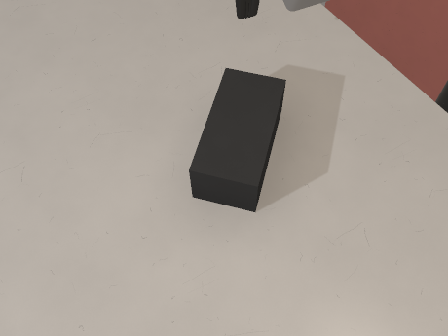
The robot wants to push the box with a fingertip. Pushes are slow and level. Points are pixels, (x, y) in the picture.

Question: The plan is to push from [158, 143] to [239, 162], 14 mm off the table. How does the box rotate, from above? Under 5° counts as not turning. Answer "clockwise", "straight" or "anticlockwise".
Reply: anticlockwise
